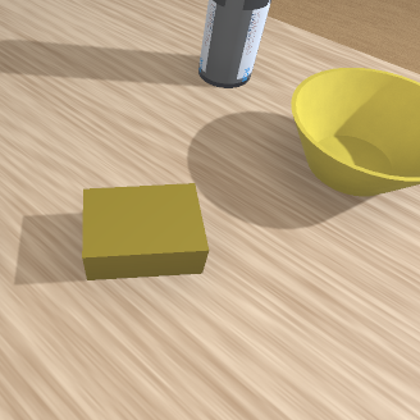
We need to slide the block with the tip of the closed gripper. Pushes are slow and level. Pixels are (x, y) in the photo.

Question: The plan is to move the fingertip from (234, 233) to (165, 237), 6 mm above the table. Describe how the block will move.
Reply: It slides along with almost no turn.
